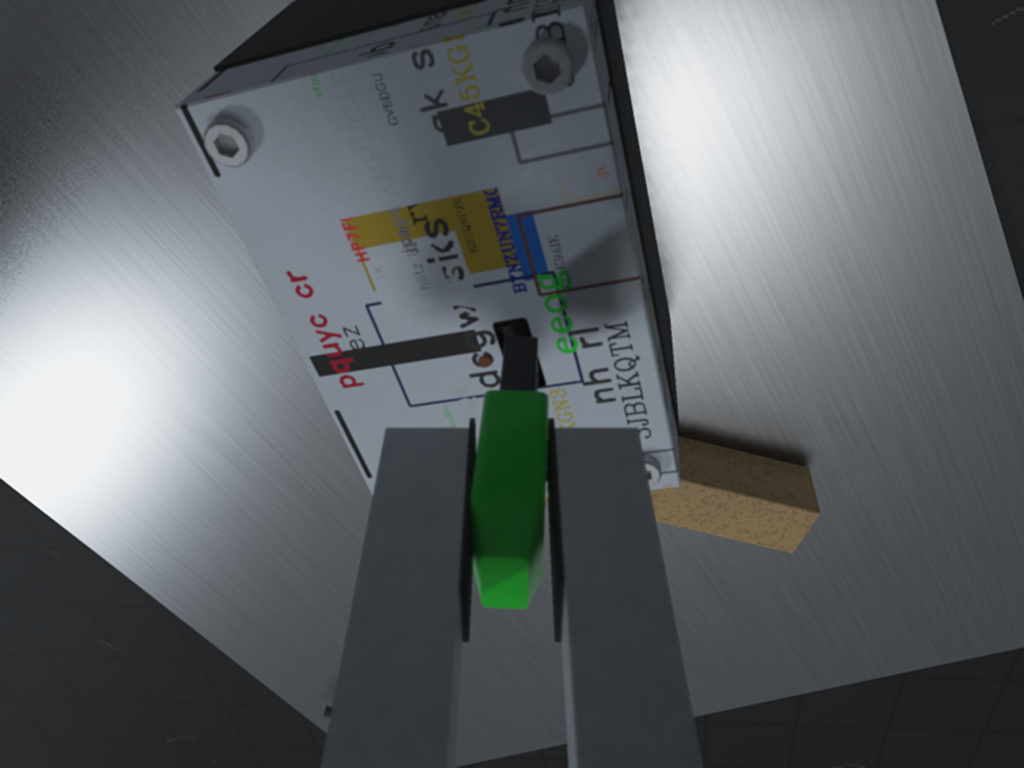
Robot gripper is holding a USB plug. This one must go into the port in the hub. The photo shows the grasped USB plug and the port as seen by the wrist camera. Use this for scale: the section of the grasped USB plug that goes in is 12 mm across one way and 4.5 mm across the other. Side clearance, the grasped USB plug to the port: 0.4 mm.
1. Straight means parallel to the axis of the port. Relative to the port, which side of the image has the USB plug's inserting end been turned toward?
Left
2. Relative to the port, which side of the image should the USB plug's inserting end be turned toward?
Right
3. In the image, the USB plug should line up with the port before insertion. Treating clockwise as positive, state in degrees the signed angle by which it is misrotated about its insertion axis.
+15°
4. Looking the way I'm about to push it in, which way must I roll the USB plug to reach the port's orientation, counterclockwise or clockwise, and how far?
Counterclockwise, 15°.
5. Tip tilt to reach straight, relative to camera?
2° away from the camera.
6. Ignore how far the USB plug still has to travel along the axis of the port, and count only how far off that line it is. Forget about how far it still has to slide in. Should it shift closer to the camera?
No
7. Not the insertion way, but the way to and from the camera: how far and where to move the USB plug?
2.3 mm farther from the camera
